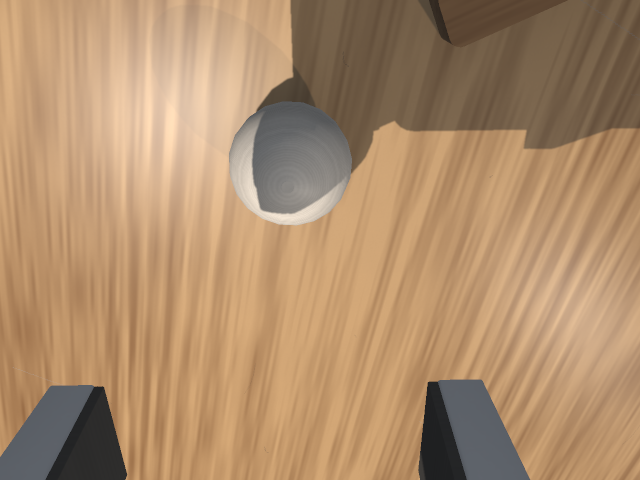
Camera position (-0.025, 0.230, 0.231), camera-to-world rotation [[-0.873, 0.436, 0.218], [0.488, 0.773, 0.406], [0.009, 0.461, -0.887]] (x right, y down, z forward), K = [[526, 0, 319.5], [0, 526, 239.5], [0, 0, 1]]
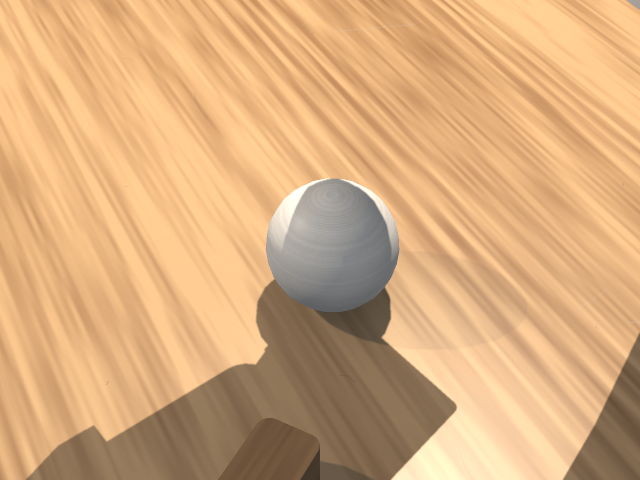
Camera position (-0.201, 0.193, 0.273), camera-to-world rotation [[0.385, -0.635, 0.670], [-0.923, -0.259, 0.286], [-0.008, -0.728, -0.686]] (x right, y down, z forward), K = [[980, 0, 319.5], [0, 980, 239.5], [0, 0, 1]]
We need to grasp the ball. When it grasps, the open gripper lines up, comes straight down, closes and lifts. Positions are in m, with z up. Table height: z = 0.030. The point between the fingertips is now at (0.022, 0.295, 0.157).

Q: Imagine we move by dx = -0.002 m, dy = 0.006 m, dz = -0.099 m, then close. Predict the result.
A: It slips out of the fingers as they lift.

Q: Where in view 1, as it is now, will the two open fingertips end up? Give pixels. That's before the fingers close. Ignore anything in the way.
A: (223, 226) and (385, 224)

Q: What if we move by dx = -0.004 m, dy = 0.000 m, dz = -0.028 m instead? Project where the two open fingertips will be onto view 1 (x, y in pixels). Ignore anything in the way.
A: (168, 335) and (415, 331)

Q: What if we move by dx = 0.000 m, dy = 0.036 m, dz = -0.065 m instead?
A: (252, 344) and (430, 342)

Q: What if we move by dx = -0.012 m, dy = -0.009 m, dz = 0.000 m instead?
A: (139, 377) and (464, 372)
